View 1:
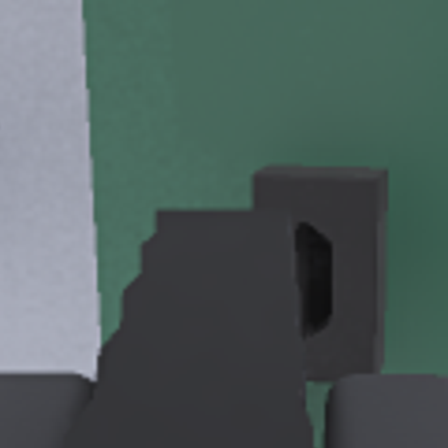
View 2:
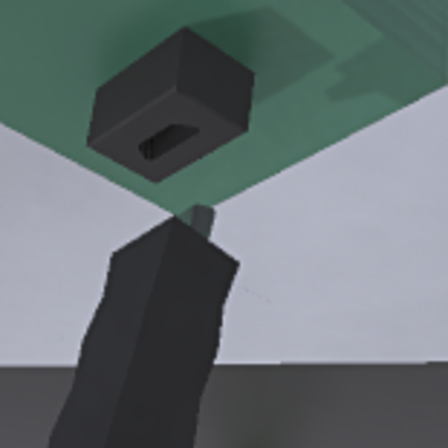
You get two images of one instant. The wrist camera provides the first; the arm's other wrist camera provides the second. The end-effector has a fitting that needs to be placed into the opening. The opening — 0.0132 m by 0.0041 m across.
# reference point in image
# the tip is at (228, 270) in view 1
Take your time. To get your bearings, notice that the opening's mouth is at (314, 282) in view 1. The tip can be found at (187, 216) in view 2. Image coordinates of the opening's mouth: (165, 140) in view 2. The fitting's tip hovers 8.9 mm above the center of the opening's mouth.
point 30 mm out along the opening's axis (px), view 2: (137, 316)
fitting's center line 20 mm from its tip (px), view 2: (157, 319)
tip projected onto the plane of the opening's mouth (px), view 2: (194, 168)
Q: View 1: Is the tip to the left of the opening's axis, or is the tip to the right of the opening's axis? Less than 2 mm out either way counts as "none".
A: left
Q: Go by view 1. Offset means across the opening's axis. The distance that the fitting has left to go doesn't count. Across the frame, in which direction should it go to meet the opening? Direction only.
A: right
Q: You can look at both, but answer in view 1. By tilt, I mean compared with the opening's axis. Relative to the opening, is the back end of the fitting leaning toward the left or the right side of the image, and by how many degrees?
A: Toward the right side, 10 degrees
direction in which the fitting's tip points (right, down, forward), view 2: [0.15, -0.84, 0.52]
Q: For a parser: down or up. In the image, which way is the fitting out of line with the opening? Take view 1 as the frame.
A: up
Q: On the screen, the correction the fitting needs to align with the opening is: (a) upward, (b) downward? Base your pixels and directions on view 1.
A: (b) downward
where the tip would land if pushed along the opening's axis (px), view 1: (244, 257)
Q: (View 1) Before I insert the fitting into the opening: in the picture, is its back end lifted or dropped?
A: Dropped
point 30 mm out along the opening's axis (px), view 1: (266, 339)
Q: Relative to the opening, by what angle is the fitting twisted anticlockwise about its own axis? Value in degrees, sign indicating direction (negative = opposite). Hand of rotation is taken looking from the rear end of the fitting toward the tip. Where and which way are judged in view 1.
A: 1
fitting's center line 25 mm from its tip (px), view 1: (221, 334)
